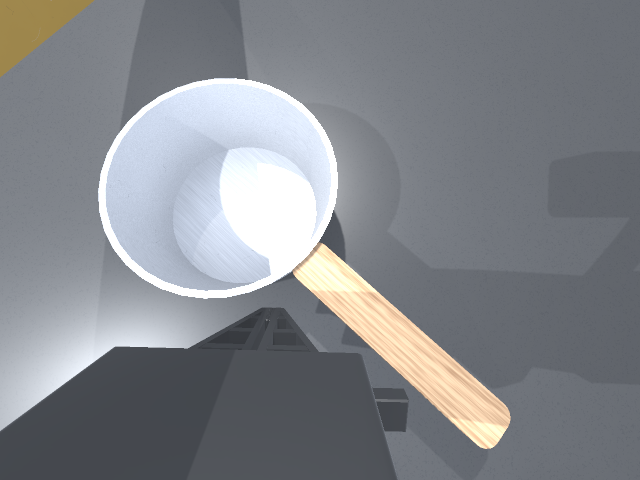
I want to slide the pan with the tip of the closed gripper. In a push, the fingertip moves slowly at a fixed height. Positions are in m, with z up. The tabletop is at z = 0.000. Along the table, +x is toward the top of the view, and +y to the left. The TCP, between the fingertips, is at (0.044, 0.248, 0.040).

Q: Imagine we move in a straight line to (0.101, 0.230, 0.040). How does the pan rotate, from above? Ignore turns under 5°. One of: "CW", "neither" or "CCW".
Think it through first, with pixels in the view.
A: The push goes from (273, 320) to (306, 219).
In the view, it goes mostly up.
The center of mass is at (247, 210). Projected to the push's height, it's at (240, 201).
The push's line passes right of the center of mass.
Pushing up, right of the center of mass, turns it counterclockwise.
Answer: CCW

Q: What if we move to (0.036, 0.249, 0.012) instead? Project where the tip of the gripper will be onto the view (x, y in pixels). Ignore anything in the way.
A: (276, 332)

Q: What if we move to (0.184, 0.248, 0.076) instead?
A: (273, 45)
